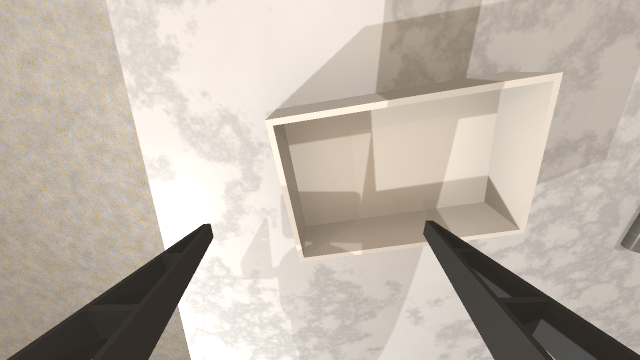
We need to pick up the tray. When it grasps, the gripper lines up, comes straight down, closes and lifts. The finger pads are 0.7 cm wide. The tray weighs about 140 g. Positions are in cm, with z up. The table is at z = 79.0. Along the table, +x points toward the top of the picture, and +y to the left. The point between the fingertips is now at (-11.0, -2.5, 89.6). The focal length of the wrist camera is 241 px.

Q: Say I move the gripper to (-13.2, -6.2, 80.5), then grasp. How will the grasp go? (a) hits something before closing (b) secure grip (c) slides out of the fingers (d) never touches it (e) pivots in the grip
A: a

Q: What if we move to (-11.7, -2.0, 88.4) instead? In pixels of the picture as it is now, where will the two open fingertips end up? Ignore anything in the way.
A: (212, 225) and (400, 223)

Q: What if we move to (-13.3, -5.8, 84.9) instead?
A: (296, 215) and (438, 213)

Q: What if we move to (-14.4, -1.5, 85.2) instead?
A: (232, 232) and (372, 230)

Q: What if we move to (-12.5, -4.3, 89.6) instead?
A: (257, 255) and (457, 252)

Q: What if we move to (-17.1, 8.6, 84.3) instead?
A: (103, 255) and (230, 253)

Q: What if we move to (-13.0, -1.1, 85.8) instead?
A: (219, 219) and (371, 217)

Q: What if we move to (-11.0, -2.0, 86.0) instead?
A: (227, 192) and (390, 190)
